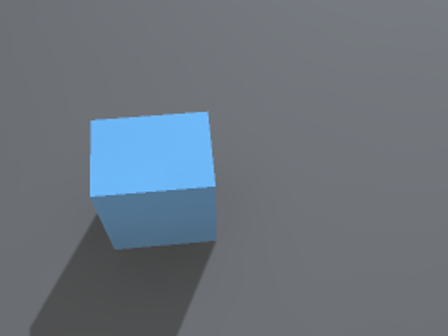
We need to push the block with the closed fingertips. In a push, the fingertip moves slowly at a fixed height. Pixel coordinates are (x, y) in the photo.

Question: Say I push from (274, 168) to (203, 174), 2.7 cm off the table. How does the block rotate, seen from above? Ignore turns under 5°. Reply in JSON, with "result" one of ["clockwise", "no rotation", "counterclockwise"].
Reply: {"result": "no rotation"}
